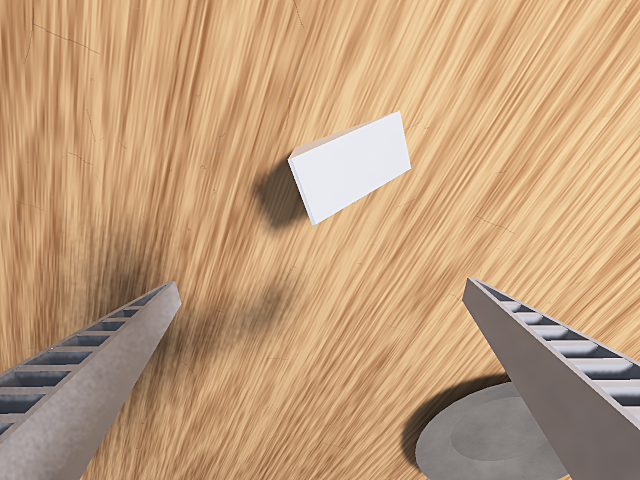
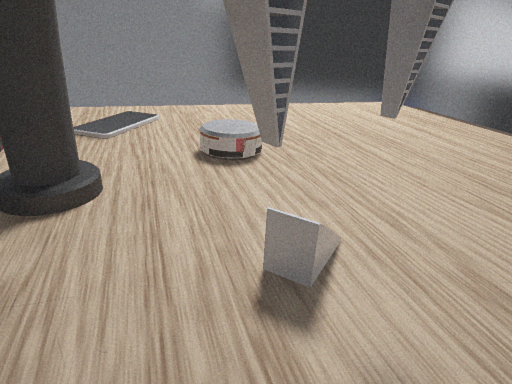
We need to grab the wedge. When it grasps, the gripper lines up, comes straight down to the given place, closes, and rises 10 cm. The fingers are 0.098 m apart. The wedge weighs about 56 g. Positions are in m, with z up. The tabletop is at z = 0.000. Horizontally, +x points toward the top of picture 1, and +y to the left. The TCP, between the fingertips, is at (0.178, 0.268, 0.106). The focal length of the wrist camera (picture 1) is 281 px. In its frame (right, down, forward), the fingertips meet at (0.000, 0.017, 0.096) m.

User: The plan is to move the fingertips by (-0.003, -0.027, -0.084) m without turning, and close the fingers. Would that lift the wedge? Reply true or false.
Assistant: false

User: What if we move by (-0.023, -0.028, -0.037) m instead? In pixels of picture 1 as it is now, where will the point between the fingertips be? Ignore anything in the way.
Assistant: (376, 284)

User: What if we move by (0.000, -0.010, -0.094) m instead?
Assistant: (336, 205)

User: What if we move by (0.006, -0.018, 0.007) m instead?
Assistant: (378, 288)

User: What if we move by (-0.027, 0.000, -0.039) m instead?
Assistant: (321, 288)

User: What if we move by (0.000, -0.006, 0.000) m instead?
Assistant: (337, 290)

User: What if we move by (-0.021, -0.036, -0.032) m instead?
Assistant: (396, 288)

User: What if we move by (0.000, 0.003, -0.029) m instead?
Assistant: (314, 251)

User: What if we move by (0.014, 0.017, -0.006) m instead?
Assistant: (271, 246)
